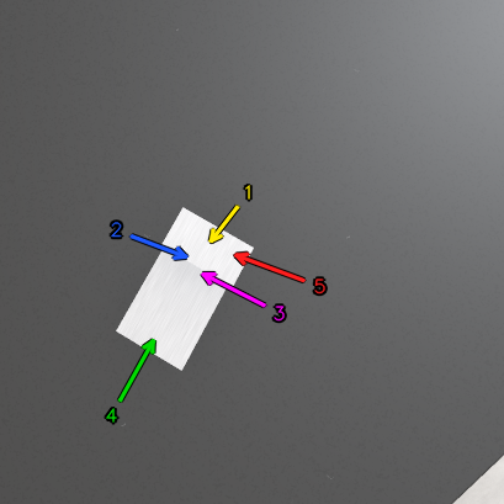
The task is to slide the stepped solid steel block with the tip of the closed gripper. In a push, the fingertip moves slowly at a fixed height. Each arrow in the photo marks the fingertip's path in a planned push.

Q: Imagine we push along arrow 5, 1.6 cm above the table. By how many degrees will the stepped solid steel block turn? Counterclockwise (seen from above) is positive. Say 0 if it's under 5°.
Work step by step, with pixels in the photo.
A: The push goes from (303, 280) to (236, 255).
In the photo, it goes mostly left.
The center of mass is at (193, 270).
The push's line passes above the center of mass.
Pushing left, above the center of mass, turns it counterclockwise.
Answer: 11
